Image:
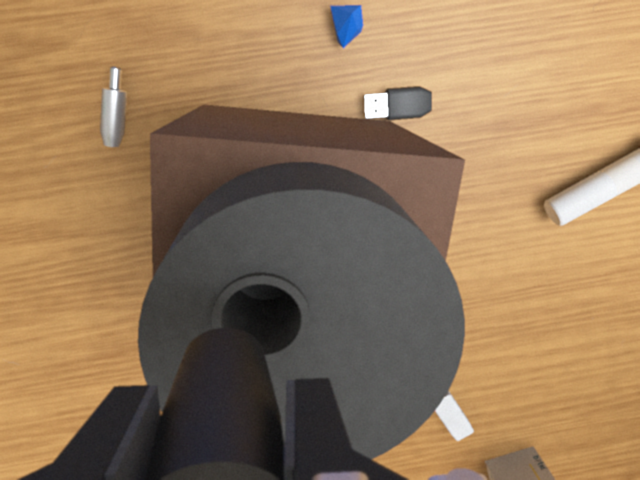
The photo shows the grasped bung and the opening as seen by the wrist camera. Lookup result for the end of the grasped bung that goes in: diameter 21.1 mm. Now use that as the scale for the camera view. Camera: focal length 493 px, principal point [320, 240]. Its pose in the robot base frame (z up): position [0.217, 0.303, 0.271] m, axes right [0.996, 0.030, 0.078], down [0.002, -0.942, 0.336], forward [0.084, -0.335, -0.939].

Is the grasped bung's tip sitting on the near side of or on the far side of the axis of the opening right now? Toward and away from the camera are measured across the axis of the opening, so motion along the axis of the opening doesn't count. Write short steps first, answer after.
Tip at [224, 360], opening at [261, 320]
Gap along the axis ≈ 27.8 mm
Pushed straight in, it lands at [235, 299]
Its miss has a component of 18.1 px to the near side
Scale that way ≈ 3.4 px/mm
Offset = 18.1 / 3.4 = 5.3 mm
Final answer: near side
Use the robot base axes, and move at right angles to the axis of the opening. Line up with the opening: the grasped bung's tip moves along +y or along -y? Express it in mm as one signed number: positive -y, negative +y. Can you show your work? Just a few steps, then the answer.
Move right ≈ 7.3 mm, along [0.99, -0.13, 0.00]
Move to the far side ≈ 5.3 mm, along [-0.13, -0.99, 0.00]
y: 7.3 × -0.13 + 5.3 × -0.99 = -6.2 mm
Final answer: 6.2
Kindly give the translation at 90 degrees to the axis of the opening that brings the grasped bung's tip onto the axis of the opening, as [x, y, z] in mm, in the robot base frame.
[6.6, -6.2, 0.0]
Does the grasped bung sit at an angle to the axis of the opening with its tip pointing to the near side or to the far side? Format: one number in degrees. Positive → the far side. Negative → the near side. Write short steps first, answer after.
If it were straight, the grasped bung would be seen about 34° from end-on
It's seen about 41° from end-on
Its back end leans 41 - 34 = 7° to the far side, so its tip points to the near side
Final answer: -7
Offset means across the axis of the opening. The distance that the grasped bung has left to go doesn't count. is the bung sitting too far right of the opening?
no
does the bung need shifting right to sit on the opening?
yes
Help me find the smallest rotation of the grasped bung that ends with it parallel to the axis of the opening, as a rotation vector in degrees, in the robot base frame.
[-8, -3, 0]
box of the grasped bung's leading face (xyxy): [183, 328, 264, 390]
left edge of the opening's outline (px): [220, 316]
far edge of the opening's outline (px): [256, 355]
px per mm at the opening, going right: 3.8
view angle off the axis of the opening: 29°
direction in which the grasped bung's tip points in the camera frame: [-0.13, -0.46, 0.88]
